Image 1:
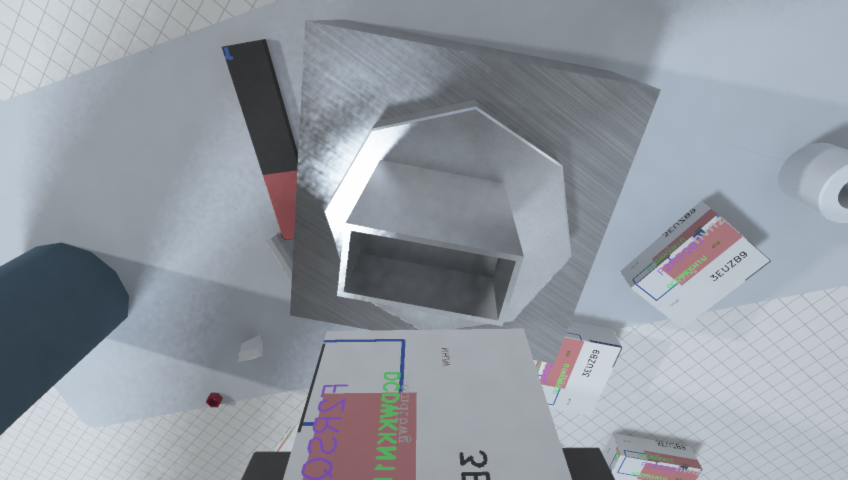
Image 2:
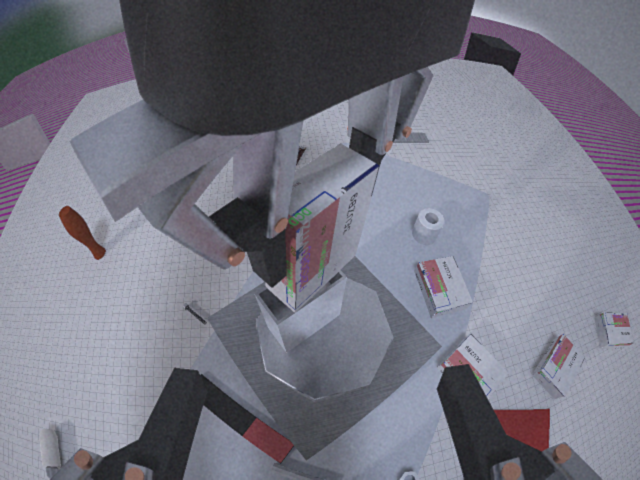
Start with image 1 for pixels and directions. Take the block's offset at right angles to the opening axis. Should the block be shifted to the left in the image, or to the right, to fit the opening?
It should be shifted to the left.

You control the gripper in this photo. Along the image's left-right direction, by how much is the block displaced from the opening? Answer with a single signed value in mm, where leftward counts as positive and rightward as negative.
-1.8 mm

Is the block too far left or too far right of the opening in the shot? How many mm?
Right, 1.8 mm

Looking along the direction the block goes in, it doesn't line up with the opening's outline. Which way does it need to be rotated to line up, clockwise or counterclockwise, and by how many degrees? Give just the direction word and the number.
clockwise 10.5

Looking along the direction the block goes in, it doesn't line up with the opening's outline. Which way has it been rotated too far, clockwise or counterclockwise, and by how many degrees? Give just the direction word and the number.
counterclockwise 10.5

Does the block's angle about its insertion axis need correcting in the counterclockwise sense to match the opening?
No.

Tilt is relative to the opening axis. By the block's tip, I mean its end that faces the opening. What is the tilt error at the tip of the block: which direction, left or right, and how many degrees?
Left, 4.2°

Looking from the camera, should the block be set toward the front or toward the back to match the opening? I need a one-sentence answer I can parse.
It should be set toward the front.

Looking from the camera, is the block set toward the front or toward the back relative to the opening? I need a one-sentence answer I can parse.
It is set toward the back.

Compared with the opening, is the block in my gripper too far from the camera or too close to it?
It's too far from the camera.
